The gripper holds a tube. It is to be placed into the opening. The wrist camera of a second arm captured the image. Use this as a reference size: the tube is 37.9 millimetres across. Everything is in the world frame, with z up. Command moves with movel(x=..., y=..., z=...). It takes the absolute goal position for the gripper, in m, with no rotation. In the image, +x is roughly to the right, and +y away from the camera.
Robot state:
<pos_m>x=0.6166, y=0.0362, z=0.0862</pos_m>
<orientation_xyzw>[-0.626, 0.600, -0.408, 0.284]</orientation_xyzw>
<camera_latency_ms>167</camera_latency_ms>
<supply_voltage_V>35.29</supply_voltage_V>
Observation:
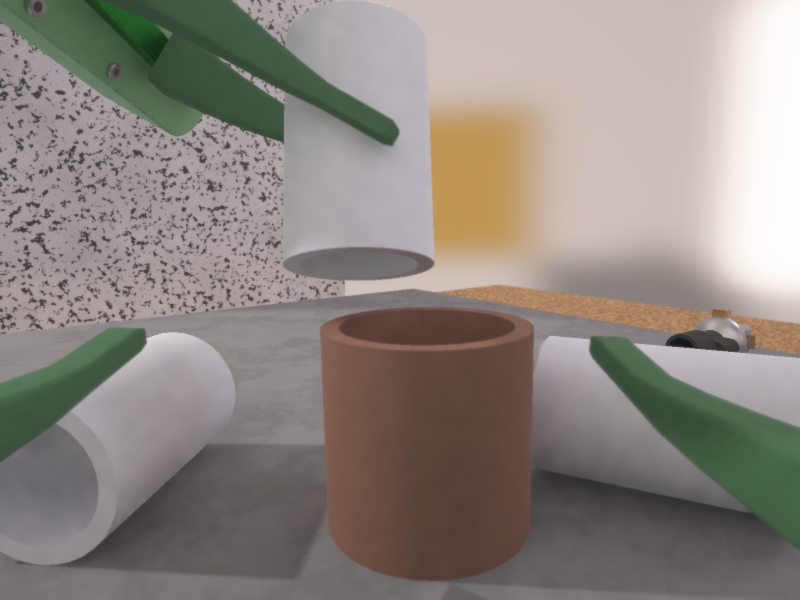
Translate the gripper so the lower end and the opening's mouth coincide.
movel(x=0.6319, y=0.0225, z=0.0735)
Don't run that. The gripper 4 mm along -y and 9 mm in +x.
movel(x=0.6256, y=0.0322, z=0.0862)
